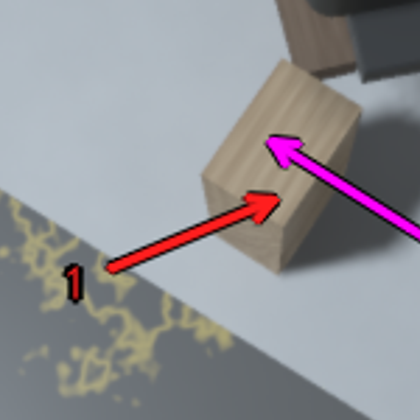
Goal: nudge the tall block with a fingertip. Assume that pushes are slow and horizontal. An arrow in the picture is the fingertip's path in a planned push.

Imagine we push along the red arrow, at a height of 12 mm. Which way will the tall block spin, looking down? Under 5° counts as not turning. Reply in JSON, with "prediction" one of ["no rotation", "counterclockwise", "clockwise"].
{"prediction": "no rotation"}

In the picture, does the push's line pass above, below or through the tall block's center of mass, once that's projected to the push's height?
Through it

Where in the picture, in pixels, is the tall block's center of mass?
(280, 176)

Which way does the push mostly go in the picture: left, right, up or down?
right
